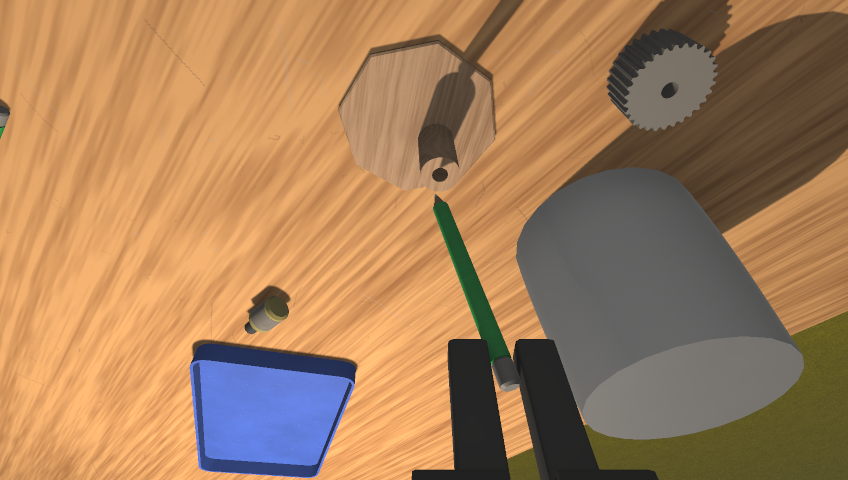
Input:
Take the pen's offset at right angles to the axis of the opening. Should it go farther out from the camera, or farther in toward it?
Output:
Farther in toward the camera, 3.5 mm.
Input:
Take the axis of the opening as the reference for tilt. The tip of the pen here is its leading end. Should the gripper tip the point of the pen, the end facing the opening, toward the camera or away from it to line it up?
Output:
Away from it
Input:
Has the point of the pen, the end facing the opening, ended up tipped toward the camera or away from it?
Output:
Toward the camera
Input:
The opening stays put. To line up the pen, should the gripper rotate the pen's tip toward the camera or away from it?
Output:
Rotate the tip 7° away from the camera.
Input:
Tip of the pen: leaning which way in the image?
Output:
Left
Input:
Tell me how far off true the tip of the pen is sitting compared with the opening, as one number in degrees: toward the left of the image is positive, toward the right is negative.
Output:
10°
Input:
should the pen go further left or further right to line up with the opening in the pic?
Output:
further right
